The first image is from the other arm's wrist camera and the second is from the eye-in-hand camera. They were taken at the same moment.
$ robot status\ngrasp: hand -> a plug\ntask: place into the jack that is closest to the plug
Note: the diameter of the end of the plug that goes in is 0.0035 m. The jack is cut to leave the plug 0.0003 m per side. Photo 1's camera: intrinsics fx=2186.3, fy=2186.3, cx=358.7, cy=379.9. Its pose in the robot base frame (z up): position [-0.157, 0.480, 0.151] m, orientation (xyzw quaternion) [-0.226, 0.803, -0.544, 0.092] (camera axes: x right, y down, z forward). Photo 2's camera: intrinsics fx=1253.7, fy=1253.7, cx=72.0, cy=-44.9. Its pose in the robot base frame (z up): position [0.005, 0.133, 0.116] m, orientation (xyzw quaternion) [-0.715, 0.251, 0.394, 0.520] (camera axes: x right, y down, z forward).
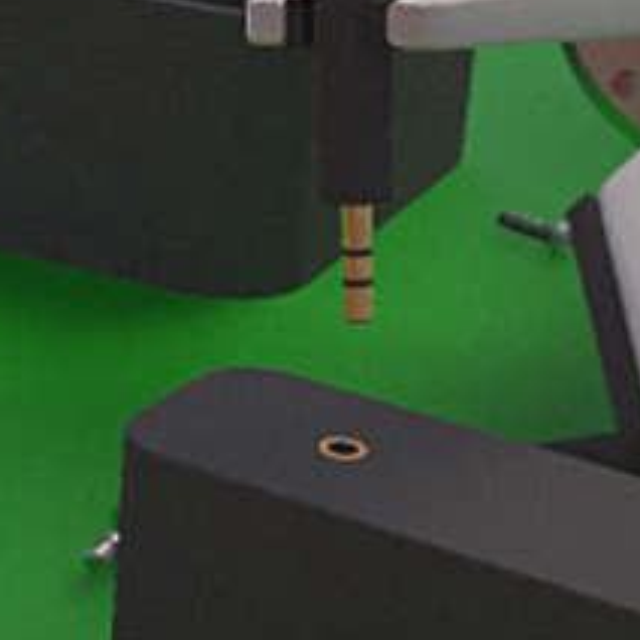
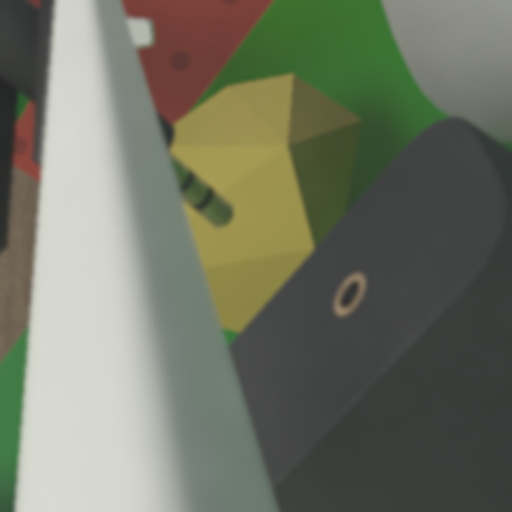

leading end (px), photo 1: (358, 321)
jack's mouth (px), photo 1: (342, 448)
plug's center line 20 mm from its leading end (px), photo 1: (355, 147)
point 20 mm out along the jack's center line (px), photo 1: (359, 292)
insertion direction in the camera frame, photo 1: [-0.10, 0.92, 0.39]
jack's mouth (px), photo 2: (350, 294)
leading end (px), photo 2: (226, 218)
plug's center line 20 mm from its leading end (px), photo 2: (114, 122)
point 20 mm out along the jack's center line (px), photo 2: (220, 211)
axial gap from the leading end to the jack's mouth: 17.6 mm
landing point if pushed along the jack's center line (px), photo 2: (338, 290)
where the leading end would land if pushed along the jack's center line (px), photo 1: (343, 460)
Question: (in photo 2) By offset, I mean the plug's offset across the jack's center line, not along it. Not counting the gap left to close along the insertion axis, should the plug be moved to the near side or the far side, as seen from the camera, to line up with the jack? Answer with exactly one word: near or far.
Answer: near
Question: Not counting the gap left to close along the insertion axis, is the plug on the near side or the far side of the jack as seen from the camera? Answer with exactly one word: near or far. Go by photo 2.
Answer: far
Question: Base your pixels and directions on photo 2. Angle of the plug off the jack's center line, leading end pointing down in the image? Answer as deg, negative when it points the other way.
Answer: +7
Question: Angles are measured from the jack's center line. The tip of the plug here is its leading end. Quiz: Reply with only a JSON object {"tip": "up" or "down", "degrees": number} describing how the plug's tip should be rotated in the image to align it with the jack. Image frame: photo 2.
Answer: {"tip": "up", "degrees": 7}
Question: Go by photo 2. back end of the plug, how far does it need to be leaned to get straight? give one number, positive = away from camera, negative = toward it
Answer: +10°
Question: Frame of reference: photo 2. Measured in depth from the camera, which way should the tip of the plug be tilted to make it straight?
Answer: Toward the camera
